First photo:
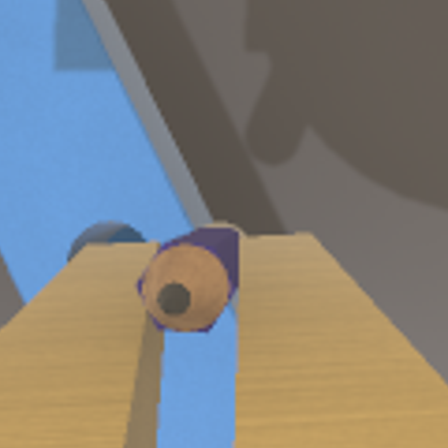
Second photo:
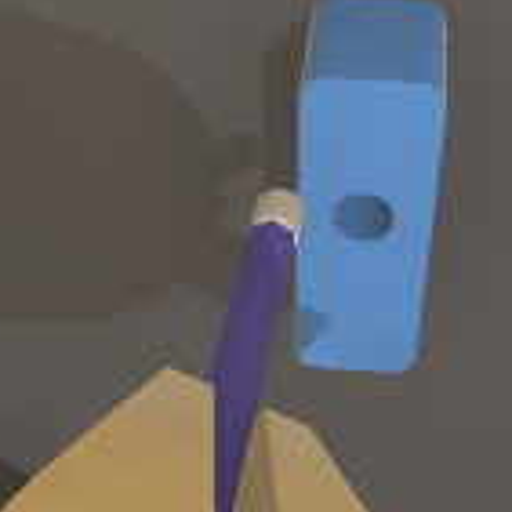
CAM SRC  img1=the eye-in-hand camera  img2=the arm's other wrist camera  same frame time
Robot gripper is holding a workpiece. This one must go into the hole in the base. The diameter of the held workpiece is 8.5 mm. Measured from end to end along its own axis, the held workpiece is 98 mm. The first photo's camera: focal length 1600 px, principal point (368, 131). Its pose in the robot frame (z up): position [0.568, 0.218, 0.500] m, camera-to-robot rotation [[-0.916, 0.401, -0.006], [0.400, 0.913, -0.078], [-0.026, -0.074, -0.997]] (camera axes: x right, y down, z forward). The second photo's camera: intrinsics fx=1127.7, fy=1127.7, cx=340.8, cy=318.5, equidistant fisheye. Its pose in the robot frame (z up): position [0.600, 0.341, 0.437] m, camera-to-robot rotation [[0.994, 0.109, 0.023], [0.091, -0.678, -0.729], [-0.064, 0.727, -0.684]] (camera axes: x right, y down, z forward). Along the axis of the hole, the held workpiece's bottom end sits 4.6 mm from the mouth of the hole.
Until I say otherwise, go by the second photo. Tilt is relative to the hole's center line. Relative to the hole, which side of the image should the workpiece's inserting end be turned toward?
Left
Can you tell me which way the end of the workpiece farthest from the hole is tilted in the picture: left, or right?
Left
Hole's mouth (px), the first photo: (109, 264)
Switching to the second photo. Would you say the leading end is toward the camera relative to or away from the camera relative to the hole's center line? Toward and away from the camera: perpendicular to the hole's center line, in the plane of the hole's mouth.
Toward
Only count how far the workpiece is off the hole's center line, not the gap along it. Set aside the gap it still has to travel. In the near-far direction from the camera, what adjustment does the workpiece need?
Move it farther from the camera.
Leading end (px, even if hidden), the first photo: (220, 253)
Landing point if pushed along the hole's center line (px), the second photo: (283, 188)
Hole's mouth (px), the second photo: (363, 217)
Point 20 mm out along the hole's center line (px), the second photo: (357, 295)
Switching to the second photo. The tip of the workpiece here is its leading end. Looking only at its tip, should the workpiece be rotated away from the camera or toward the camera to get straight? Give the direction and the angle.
Toward the camera, 4°
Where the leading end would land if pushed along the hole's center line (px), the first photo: (224, 253)
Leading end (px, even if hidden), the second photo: (281, 205)
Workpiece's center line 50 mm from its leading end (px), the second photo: (227, 411)
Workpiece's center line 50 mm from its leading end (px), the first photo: (202, 272)
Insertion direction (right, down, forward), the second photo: [0.06, -0.73, 0.68]
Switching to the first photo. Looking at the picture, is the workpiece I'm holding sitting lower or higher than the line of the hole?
higher
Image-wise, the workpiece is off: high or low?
High
